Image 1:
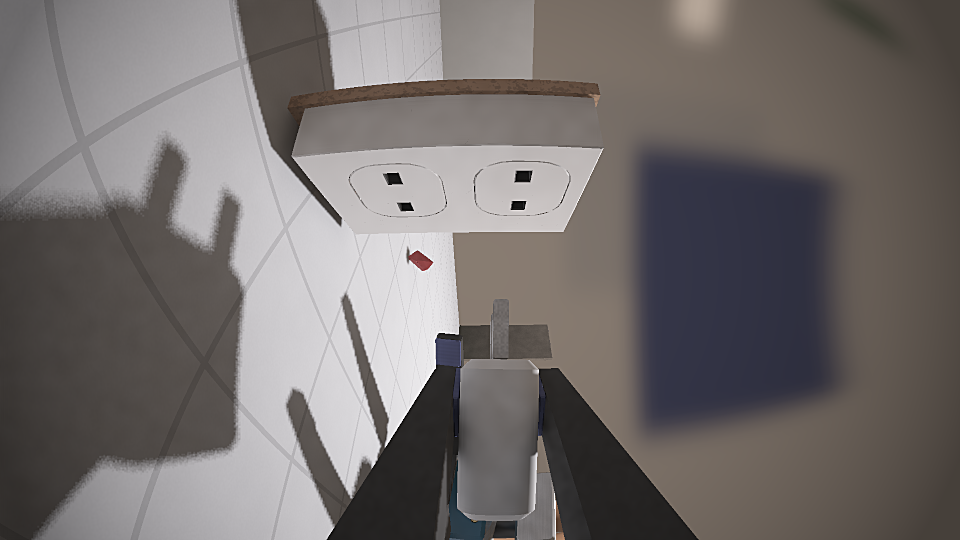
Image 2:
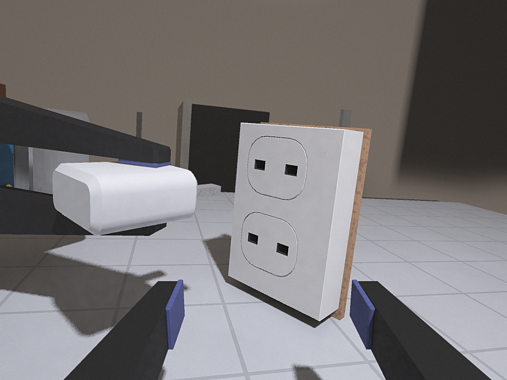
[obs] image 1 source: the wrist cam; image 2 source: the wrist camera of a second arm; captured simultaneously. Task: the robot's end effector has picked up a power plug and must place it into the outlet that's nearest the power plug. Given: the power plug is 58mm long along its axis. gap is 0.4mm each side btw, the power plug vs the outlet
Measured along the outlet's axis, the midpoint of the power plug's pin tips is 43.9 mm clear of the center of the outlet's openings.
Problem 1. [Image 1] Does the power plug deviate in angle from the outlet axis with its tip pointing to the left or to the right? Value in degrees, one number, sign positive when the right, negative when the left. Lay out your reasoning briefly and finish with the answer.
Tip at (498, 308)
50 mm back along its center line: (494, 474)
If it were straight, that would be at (499, 474)
The difference has a component of 4.5 px to the left
At about 3.44 px/mm, that's 4.5 / 3.44 = 1.3 mm
Its rear end leans asin(1.3 / 50) = 1° that way, so its tip points to the right
Answer: 1

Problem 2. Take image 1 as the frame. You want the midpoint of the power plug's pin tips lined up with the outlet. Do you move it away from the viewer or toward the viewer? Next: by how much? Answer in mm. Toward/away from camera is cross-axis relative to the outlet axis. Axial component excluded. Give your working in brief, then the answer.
Image 1: tip at (498, 308), outlet at (520, 192)
Image 2: tip at (201, 184), outlet at (274, 167)
Let g be the gap along the axis, d the offset away from image 1's camera, and s the offset to the right in image 1
s ≈ -8.2 mm
In image 1 it looks 34.1 mm out along the axis: 0.88 g + 0.47 d + 0.02 s = 34.1
In image 2 it looks 35.0 mm out along the axis: 0.62 g - 0.78 d - 0.06 s = 35.0
Solving: g = 43.9 mm, d = -9.3 mm
Answer: Away, 9.3 mm

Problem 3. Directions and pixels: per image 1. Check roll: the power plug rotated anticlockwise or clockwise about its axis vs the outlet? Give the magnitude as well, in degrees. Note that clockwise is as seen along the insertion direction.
Clockwise, 1 degree

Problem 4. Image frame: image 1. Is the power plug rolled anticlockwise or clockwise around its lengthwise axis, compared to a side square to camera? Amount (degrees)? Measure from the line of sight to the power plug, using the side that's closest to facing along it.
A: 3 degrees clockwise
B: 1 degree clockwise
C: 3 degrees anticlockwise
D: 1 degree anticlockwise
A

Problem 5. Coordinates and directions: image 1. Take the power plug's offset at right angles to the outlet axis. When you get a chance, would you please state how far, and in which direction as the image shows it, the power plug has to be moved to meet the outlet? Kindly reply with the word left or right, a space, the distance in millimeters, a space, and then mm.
right 8.2 mm

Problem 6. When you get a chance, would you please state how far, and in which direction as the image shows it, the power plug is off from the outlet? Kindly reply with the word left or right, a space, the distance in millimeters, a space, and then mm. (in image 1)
left 8.2 mm
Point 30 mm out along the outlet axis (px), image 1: (523, 272)
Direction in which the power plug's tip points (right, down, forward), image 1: [0.03, -0.96, 0.28]
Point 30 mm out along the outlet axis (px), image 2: (236, 168)
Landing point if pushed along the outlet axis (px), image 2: (261, 180)
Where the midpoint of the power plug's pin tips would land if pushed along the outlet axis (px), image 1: (496, 179)

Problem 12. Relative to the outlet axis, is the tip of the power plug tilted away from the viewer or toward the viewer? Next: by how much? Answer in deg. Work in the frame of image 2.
0 degrees

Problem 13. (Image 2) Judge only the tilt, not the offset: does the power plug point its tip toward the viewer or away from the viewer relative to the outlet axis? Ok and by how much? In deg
0 degrees

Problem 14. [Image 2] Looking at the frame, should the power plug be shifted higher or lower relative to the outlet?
Higher

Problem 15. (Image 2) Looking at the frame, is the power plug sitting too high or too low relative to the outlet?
Too low
